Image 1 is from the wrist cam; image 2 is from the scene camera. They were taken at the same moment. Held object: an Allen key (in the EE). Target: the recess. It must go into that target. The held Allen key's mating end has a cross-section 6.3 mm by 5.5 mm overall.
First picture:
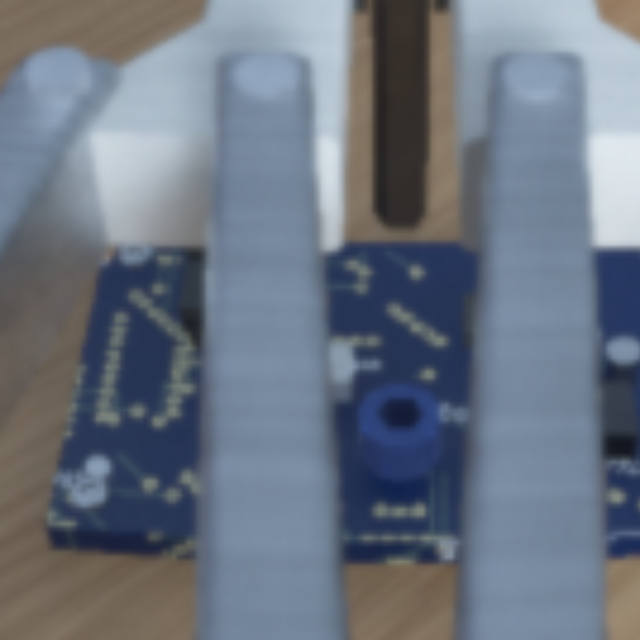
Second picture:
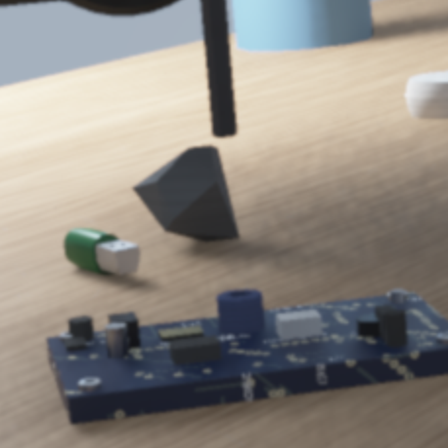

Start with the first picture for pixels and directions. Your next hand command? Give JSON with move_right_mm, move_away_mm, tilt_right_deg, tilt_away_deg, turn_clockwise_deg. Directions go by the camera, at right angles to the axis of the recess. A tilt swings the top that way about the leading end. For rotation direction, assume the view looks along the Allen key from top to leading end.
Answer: {"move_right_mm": 0.0, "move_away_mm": 0.0, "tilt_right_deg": 0, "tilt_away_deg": 0, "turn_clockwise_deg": 0}
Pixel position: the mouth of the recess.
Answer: (400, 413)
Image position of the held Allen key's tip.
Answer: (400, 216)
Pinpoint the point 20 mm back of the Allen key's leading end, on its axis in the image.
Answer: (400, 88)
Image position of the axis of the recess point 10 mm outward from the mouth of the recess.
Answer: (400, 367)
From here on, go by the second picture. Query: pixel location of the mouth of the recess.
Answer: (239, 293)
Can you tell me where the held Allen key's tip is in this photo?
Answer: (225, 136)
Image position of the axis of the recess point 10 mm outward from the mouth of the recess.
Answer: (235, 253)
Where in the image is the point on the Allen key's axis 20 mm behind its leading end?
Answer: (217, 53)
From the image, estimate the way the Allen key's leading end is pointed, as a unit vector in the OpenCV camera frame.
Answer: [0.08, 0.99, 0.15]
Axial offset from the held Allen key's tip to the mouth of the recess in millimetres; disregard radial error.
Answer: 38.8 mm
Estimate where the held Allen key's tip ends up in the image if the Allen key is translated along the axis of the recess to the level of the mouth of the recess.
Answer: (238, 293)
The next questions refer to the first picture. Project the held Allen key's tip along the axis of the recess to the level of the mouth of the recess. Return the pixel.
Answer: (400, 412)
